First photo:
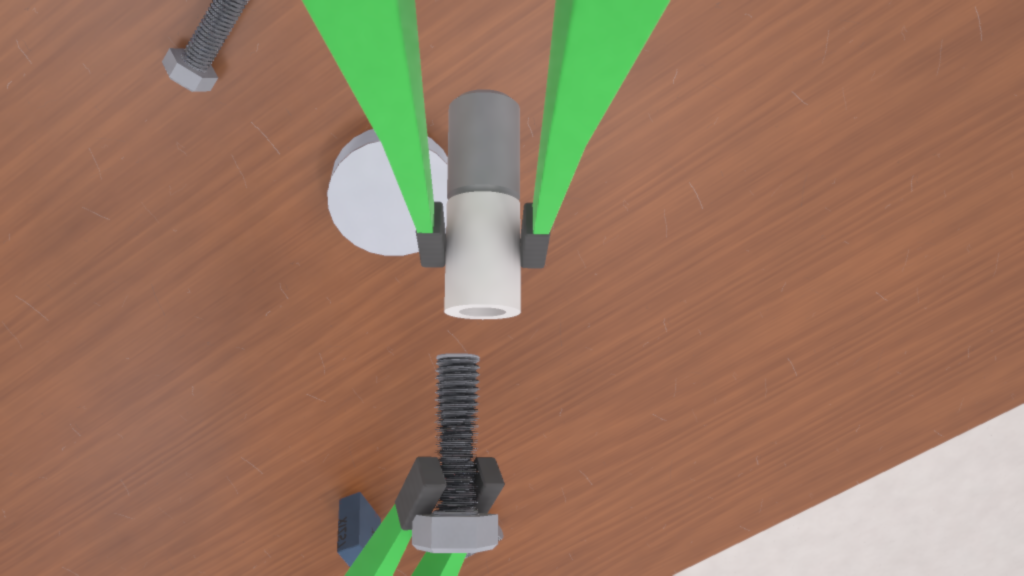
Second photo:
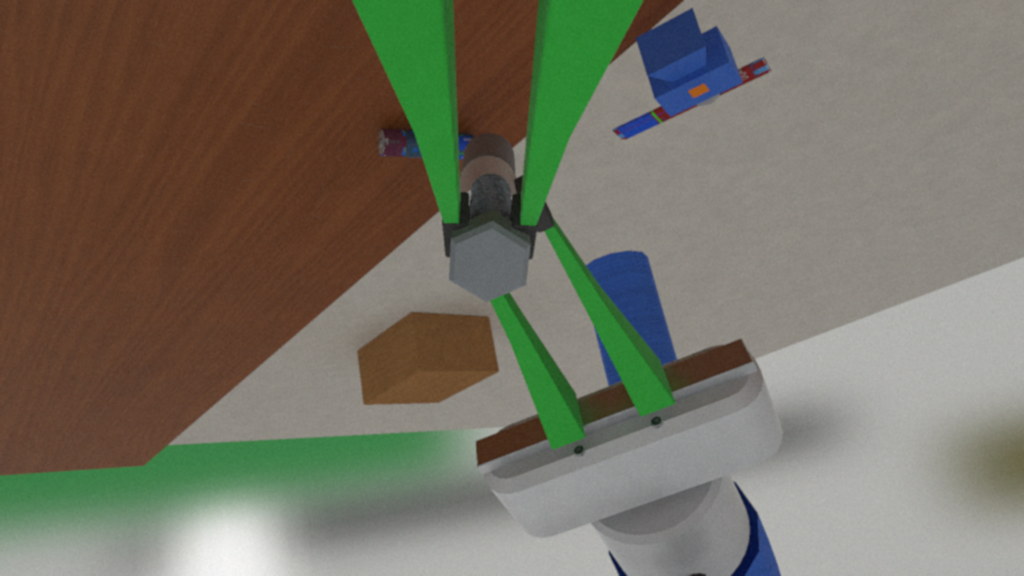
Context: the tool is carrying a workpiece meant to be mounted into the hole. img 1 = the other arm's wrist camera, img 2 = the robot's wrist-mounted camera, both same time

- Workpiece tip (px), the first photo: (458, 356)
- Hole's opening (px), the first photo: (482, 312)
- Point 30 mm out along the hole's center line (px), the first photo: (481, 431)
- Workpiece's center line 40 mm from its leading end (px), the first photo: (455, 513)
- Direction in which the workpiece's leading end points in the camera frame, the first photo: [0.00, -0.97, 0.24]
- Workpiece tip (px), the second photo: (491, 191)
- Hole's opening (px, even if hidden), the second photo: (486, 215)
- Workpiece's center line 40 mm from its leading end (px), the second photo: (489, 249)
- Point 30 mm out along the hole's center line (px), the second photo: (485, 256)
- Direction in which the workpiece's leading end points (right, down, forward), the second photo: [0.00, -0.46, 0.89]
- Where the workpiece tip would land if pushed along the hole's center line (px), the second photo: (491, 179)
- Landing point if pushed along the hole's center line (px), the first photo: (458, 319)
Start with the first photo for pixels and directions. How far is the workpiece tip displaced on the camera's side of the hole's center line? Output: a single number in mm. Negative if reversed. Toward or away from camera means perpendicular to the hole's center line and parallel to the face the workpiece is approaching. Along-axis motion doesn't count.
-10.0
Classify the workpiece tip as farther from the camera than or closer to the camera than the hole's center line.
Farther
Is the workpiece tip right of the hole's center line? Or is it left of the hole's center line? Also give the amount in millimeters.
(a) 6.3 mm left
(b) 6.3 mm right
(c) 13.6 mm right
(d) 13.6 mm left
a
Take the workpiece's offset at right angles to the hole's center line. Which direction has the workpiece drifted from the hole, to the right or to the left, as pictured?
It has drifted to the left.
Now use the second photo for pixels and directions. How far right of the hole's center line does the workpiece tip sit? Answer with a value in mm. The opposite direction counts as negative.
1.0
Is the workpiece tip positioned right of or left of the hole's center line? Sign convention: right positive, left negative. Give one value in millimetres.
1.0
